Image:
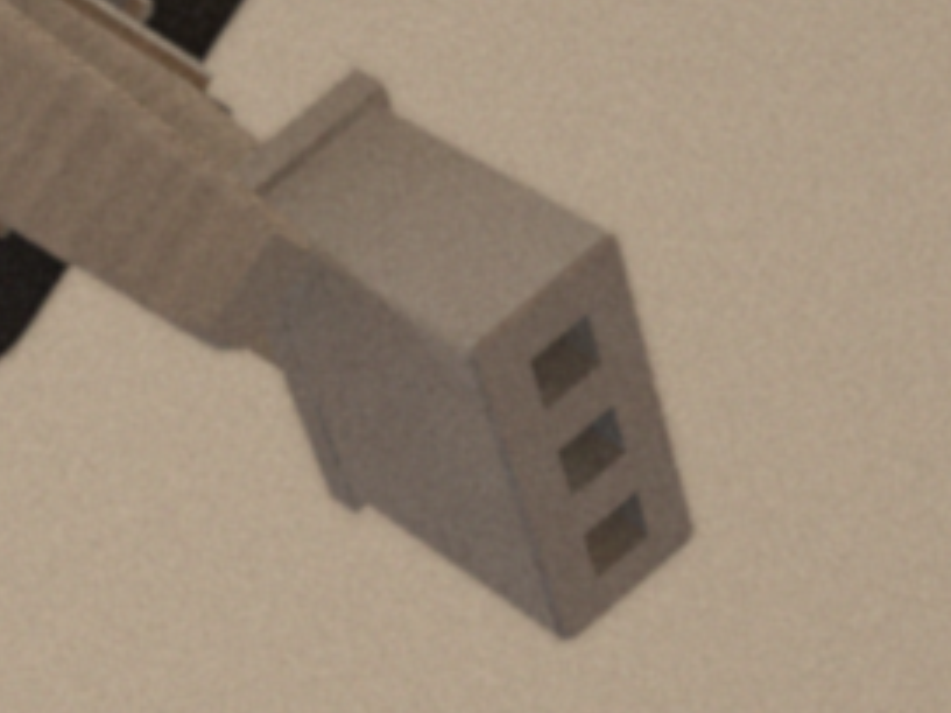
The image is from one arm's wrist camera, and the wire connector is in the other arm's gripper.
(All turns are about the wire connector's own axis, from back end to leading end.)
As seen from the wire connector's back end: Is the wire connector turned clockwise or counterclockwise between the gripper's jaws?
Counterclockwise
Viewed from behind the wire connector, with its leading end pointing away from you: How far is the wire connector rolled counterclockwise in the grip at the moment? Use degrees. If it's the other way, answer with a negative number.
26
